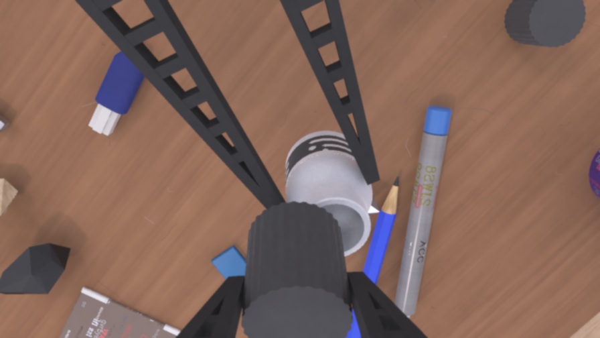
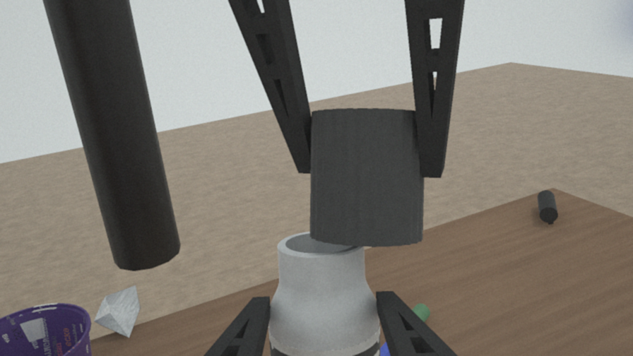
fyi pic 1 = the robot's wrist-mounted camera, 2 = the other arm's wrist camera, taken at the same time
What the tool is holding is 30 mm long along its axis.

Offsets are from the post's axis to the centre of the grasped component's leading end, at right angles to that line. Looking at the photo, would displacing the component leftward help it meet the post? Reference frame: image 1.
No

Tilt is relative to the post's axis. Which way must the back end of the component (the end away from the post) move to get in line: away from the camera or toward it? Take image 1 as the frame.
Toward it

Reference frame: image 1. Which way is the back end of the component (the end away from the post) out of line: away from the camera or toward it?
Away from the camera
